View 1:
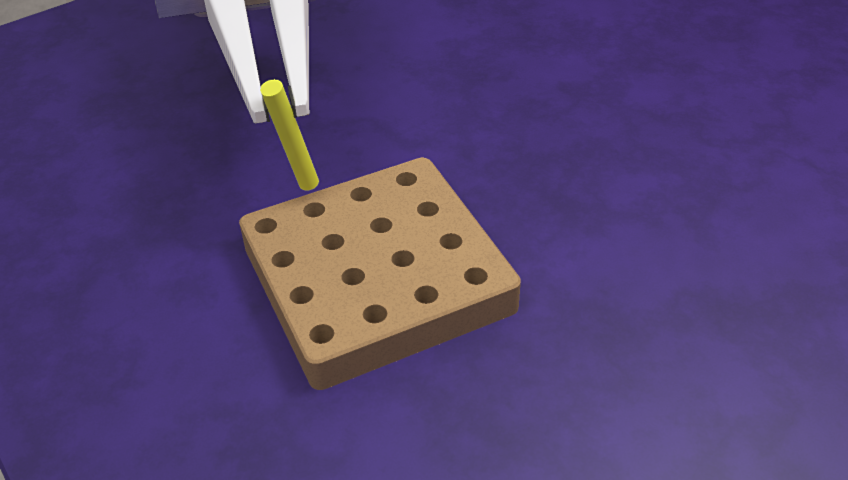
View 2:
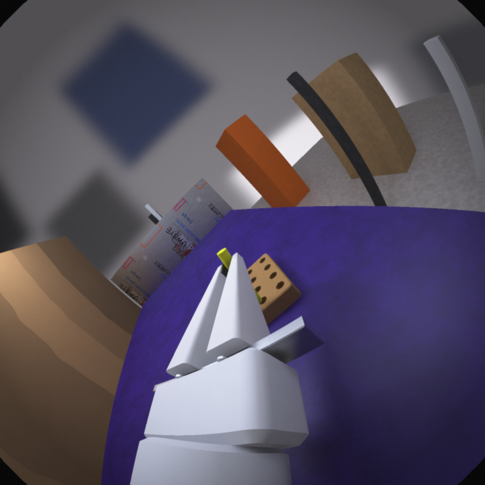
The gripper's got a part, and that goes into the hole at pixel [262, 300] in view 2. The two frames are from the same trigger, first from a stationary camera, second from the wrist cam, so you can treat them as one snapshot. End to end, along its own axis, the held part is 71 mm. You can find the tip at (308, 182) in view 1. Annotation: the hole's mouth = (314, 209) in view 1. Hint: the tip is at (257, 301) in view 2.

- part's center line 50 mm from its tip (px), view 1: (283, 117)
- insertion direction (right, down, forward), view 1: [0.02, 0.71, 0.70]
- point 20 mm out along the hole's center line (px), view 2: (251, 290)
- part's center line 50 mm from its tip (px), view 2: (232, 267)
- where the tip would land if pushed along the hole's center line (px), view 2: (263, 306)
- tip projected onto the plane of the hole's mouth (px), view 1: (310, 196)

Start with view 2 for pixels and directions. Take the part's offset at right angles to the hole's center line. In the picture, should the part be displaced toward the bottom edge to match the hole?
No

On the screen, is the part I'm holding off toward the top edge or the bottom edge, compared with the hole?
bottom

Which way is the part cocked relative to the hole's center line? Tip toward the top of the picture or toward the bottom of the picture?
down

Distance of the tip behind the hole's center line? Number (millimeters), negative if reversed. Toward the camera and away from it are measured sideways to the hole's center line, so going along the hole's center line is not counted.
-10

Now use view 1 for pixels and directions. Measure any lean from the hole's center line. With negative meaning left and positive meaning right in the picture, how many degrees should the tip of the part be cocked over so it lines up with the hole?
-9°

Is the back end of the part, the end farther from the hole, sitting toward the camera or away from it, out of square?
Toward the camera

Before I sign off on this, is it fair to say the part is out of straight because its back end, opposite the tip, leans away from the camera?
No
